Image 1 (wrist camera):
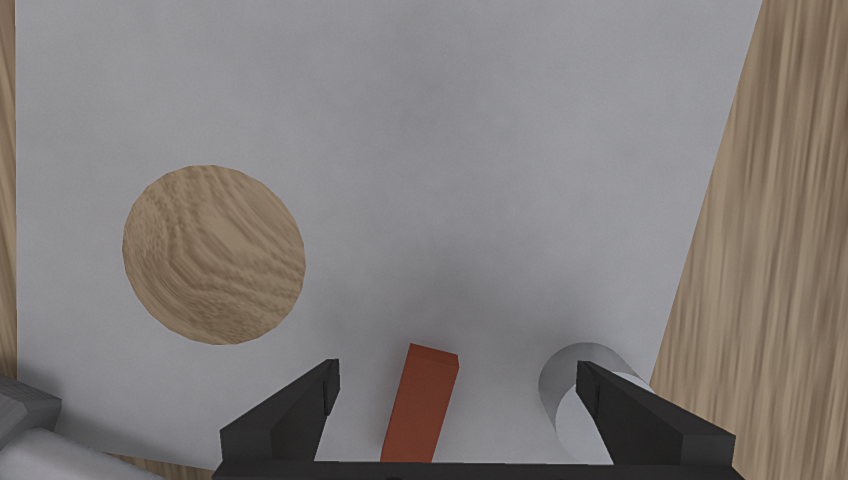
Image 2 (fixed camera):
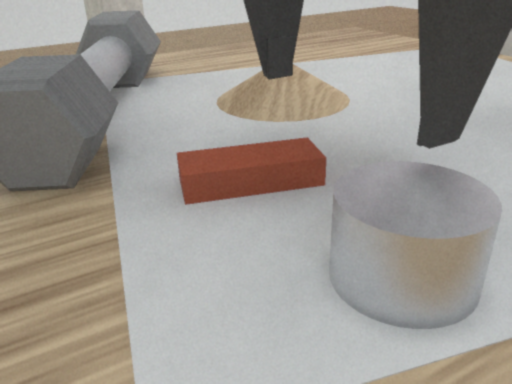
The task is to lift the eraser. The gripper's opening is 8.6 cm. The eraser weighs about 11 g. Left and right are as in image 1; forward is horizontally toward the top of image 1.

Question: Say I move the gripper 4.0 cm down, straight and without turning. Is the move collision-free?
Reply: No

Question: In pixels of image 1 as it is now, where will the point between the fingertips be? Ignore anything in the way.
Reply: (452, 331)

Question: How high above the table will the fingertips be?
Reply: -0.9 cm

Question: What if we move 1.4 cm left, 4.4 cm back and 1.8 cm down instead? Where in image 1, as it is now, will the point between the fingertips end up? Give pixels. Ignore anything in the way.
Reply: (420, 448)
